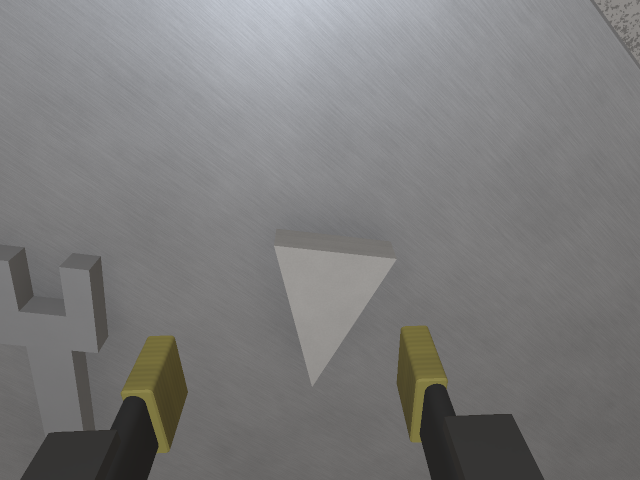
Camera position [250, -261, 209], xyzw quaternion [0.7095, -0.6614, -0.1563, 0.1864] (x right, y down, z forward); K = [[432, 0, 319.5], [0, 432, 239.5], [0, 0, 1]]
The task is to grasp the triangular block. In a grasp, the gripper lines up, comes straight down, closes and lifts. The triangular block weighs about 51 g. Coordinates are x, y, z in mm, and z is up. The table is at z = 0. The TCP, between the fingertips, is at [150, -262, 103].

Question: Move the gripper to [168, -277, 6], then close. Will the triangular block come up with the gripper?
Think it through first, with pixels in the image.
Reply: Open fingertips: [259, 198] and [398, 193]
Their height above the table: 6 mm
Way in: clear.
Between the pads: nothing. They close 9 mm to the side of it.
Answer: No

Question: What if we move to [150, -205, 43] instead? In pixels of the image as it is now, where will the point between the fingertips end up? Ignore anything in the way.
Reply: [166, 256]
